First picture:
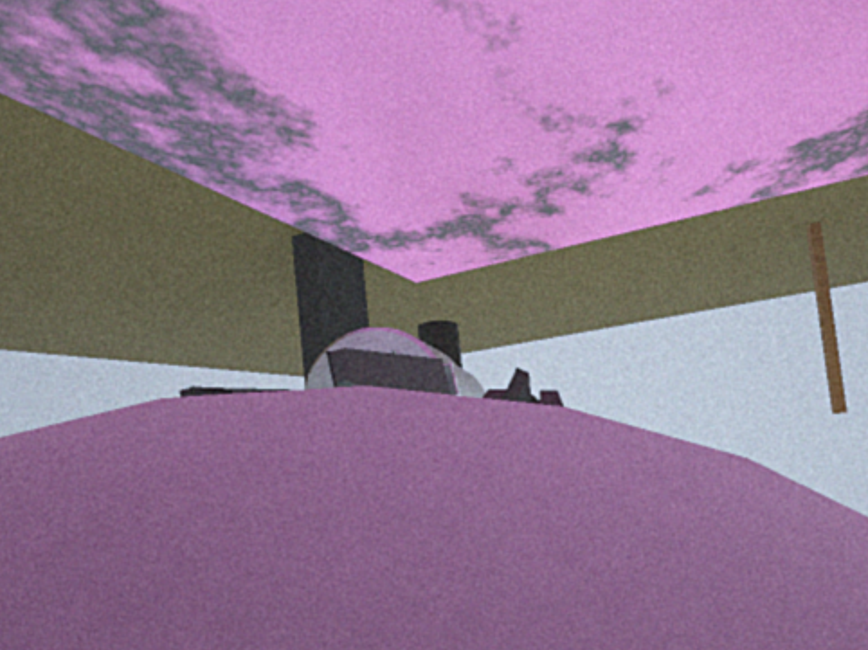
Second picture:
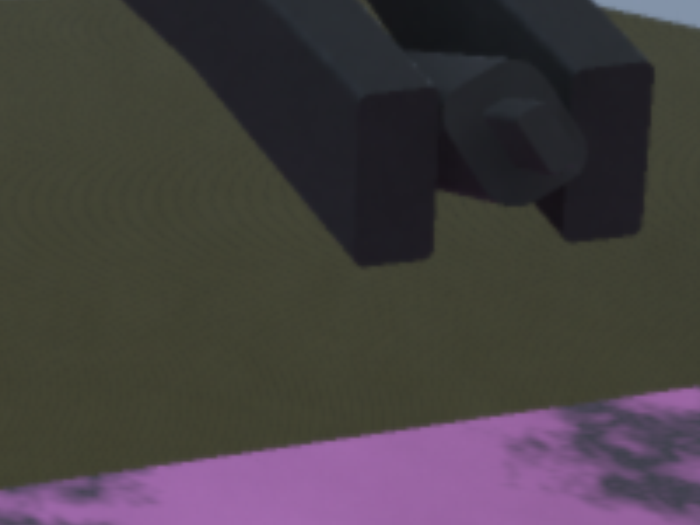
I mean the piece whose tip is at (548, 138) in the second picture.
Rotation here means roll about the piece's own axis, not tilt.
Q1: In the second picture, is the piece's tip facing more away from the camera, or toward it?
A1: toward

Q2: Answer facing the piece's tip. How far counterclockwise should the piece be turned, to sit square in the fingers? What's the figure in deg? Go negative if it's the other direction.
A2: -22

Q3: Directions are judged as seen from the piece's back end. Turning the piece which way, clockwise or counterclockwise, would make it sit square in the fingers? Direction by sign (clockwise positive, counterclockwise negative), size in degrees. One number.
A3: -22

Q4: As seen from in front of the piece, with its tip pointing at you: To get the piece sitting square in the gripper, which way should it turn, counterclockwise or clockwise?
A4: clockwise
